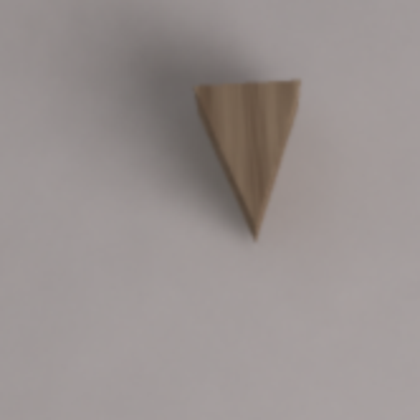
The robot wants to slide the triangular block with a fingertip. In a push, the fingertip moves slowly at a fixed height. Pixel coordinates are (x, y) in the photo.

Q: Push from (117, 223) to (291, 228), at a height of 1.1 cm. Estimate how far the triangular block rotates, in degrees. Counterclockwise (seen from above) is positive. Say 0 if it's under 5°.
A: 36
